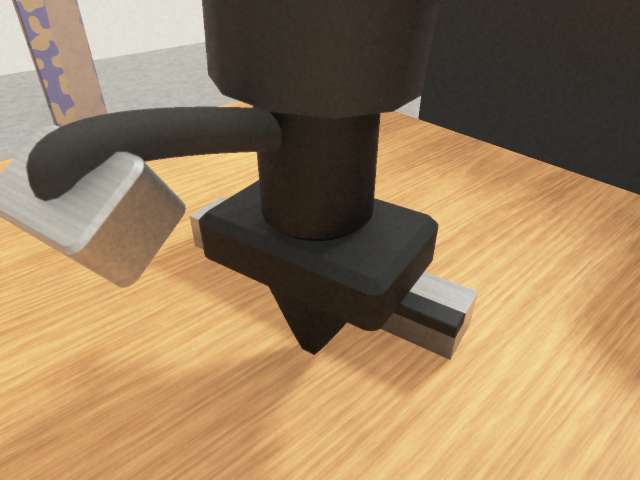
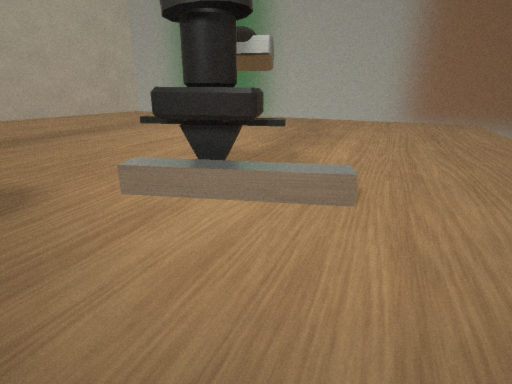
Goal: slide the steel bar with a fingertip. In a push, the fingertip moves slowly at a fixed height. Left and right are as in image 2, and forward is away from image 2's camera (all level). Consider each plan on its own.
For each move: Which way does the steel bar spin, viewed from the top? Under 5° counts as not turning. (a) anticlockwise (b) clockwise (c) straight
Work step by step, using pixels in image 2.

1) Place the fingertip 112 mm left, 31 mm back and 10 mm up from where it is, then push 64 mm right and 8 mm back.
Center of mass: [235, 179]
Path: [72, 168] to [147, 172]
The line of the push goes through the center of mass.
That leaves almost no lever to turn it.
Answer: c

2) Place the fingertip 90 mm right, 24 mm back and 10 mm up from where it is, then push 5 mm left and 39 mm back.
Center of mass: [235, 179]
Path: [316, 168] to [319, 182]
Looking along the push, its line passes 63 mm left of the center of mass.
Pushing on the left turns it clockwise.
Answer: b
